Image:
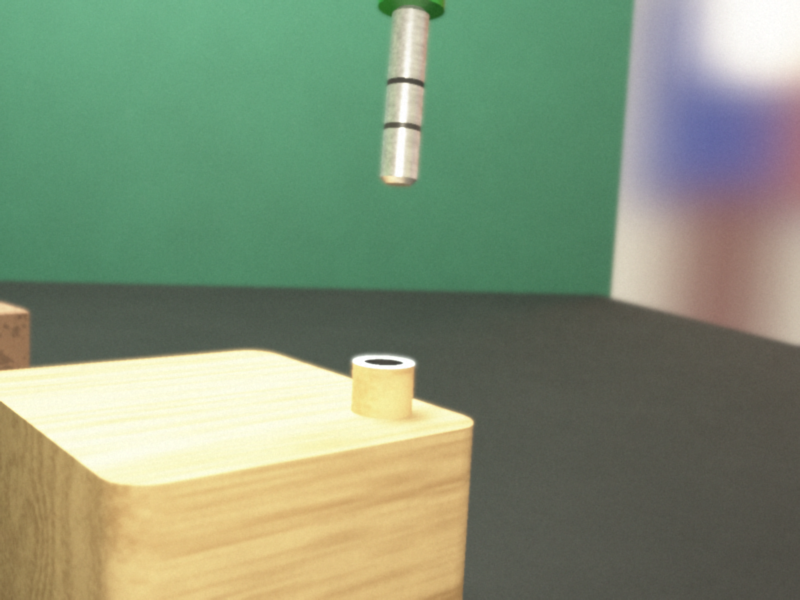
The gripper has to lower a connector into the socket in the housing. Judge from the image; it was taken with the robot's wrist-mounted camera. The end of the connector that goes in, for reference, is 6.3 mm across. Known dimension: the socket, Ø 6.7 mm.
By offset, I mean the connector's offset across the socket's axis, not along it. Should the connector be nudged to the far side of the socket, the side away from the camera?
No

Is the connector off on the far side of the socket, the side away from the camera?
Yes

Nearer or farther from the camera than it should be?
farther

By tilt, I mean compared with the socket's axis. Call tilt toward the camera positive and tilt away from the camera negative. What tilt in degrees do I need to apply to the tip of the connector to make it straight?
-7°

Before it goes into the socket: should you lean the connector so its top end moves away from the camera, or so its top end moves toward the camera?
toward

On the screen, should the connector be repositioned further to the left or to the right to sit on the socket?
It should be repositioned further to the left.

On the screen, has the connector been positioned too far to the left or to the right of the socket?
It has been positioned too far to the right.
